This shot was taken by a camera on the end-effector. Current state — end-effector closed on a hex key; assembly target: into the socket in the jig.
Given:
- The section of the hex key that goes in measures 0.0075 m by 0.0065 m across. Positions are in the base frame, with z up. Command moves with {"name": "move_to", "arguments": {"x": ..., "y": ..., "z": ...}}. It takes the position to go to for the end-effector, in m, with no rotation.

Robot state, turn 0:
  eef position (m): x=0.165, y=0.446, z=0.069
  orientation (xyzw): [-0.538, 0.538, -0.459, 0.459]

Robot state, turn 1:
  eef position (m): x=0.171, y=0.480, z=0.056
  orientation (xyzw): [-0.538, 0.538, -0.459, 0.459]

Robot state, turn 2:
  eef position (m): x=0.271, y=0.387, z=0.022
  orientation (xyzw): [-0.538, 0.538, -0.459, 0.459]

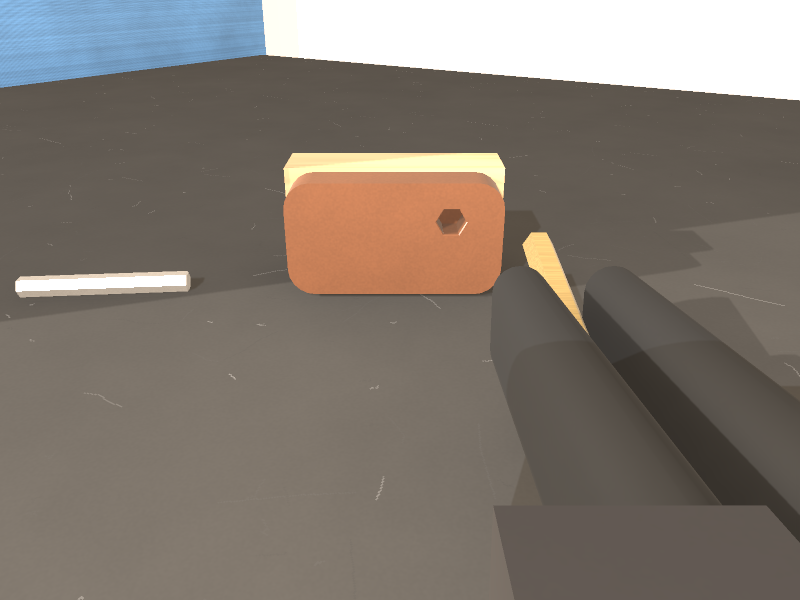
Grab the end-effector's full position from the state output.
x=0.271, y=0.387, z=0.022
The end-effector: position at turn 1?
x=0.171, y=0.480, z=0.056
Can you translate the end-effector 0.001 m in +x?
{"name": "move_to", "arguments": {"x": 0.272, "y": 0.387, "z": 0.022}}
